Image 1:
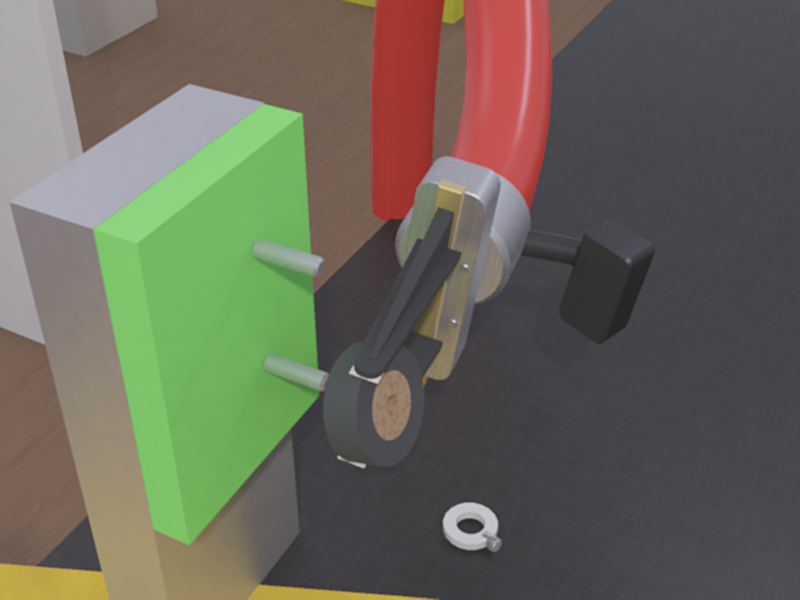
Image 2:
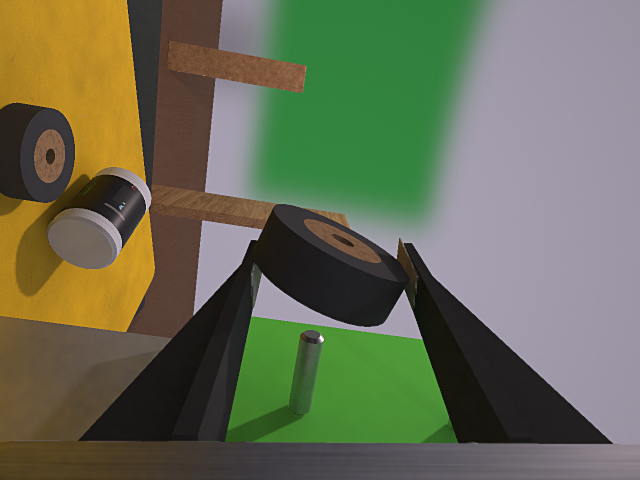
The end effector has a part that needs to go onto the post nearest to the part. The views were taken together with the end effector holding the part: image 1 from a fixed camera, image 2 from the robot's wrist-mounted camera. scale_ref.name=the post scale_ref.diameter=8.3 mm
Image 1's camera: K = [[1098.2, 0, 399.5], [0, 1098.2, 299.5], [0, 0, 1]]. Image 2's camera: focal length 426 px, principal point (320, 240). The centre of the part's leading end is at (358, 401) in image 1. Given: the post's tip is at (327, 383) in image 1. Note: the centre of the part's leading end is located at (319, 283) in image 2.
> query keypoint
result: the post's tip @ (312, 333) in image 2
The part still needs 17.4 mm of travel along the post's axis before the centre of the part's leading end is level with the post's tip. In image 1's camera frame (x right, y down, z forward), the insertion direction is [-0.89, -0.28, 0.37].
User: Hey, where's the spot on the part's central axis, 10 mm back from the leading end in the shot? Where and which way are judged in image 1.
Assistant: (378, 403)
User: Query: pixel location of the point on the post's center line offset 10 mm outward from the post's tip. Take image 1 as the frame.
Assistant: (347, 390)
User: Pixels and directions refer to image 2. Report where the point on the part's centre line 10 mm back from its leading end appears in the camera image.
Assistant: (333, 258)
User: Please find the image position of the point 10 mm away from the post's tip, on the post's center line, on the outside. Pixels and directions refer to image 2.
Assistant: (317, 307)
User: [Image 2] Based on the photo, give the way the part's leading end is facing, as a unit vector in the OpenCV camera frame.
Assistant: [-0.45, 0.86, 0.23]
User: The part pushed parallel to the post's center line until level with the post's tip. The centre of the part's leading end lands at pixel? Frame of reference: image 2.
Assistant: (311, 328)
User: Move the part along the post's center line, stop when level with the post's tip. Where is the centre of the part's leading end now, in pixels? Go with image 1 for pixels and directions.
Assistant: (322, 389)
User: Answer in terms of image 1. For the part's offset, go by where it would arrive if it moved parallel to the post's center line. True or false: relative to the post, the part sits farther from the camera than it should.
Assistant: False
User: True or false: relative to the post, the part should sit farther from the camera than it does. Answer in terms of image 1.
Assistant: True
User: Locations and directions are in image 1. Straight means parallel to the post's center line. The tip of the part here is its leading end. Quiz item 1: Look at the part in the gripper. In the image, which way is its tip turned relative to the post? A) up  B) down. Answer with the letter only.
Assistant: B
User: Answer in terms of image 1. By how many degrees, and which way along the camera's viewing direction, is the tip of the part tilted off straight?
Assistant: 13.3° away from the camera
